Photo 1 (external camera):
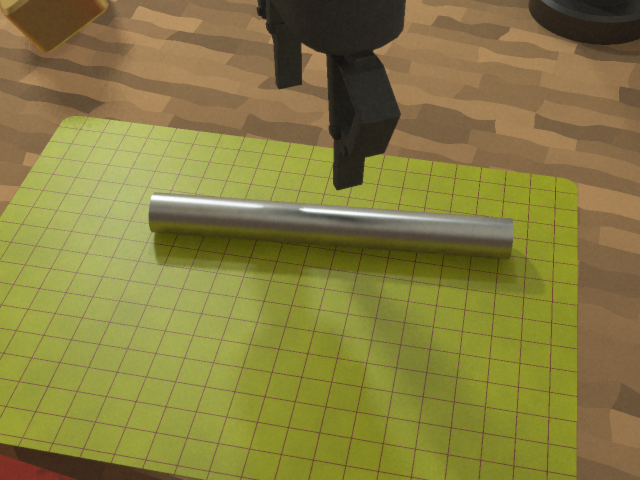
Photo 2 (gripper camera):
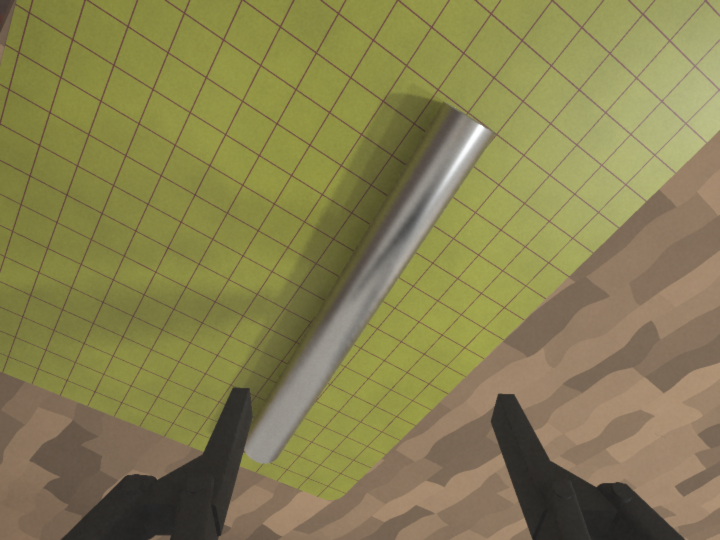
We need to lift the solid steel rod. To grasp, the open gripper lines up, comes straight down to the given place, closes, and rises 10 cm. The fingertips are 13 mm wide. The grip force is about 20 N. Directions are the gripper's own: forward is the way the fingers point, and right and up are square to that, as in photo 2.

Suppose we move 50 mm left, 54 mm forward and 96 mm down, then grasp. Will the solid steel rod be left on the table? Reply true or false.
true

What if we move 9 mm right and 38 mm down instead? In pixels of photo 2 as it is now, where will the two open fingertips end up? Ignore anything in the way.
(284, 478) and (499, 482)

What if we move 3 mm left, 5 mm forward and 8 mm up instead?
(244, 374) and (486, 380)
